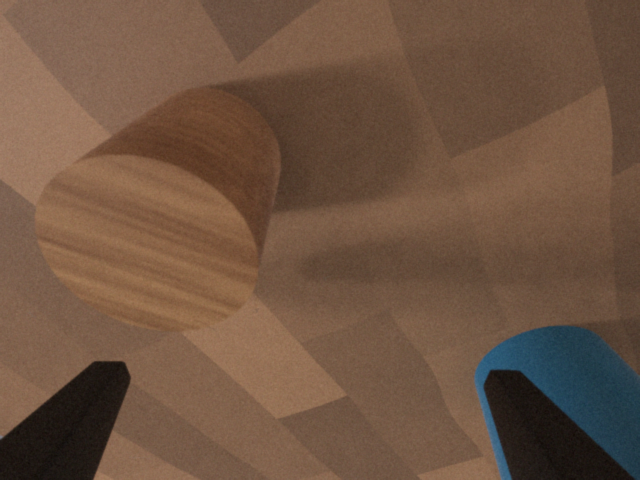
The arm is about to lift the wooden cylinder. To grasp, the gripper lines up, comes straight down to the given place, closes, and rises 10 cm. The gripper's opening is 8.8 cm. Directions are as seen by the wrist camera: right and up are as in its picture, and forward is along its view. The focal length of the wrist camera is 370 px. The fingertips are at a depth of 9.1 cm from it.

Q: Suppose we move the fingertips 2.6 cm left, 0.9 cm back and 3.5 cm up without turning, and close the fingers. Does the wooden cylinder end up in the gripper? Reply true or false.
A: true

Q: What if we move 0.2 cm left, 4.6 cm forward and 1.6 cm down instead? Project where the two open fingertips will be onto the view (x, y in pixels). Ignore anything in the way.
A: (189, 369) and (426, 374)
